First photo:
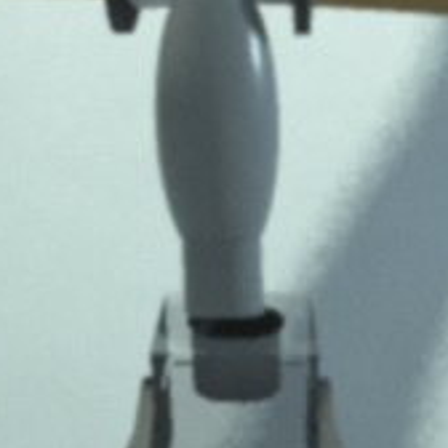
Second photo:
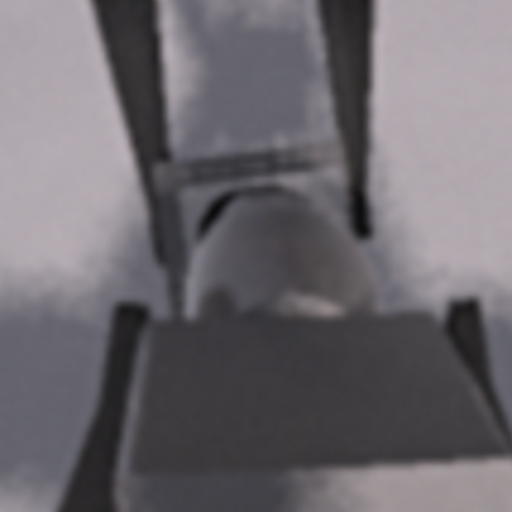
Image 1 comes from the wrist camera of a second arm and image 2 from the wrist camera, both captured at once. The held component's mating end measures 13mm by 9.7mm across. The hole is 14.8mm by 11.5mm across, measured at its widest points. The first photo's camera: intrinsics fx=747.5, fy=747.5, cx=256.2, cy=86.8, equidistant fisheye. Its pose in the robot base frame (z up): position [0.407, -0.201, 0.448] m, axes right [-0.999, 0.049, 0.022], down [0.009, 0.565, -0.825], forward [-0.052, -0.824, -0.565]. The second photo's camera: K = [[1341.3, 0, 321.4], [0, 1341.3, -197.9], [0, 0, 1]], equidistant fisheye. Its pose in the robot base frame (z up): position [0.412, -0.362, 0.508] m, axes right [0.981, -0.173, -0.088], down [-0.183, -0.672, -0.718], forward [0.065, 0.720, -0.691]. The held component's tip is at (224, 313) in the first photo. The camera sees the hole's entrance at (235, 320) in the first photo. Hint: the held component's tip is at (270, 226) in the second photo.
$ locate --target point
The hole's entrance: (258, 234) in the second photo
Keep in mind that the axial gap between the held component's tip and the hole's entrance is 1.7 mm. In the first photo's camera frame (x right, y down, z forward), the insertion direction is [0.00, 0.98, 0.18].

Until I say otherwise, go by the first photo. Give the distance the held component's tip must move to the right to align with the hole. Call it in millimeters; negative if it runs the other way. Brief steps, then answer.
Tip at (224, 313), hole at (235, 320)
Gap along the axis ≈ 1.7 mm
Pushed straight in, it lands at (224, 322)
Its miss has a component of 11.3 px to the left
Scale that way ≈ 6.2 px/mm
Offset = 11.3 / 6.2 = 1.8 mm
=> +1.8

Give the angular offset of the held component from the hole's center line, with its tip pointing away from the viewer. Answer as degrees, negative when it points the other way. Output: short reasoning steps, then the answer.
If it were straight, the held component would be seen about 63° from end-on
It's seen about 81° from end-on
Its back end leans 81 - 63 = 18° away from the viewer, so its tip points toward the viewer
=> -18

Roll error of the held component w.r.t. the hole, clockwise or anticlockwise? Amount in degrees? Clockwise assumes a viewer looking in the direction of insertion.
Clockwise, 7 degrees

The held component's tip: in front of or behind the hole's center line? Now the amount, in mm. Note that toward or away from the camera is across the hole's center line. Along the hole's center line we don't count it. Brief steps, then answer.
Tip at (224, 313), hole at (235, 320)
Gap along the axis ≈ 1.7 mm
Pushed straight in, it lands at (224, 322)
Its miss has a component of 1.8 px toward the viewer
Scale that way ≈ 2.87 px/mm
Offset = 1.8 / 2.87 = 0.6 mm
=> In front, 0.6 mm

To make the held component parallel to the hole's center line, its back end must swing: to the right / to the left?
Right

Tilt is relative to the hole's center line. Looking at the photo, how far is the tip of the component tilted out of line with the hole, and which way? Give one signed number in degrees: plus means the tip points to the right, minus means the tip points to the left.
2°
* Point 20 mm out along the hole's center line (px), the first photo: (234, 205)
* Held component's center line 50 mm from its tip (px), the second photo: (291, 351)
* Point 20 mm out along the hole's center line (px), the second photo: (248, 223)
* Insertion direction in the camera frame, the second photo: [0.01, 0.38, 0.93]
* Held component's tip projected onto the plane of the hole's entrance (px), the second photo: (271, 227)

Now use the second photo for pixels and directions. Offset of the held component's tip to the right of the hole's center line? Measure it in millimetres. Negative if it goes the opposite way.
+1.7

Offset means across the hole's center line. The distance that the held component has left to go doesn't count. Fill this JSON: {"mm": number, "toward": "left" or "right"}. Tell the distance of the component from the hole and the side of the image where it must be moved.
{"mm": 1.7, "toward": "left"}
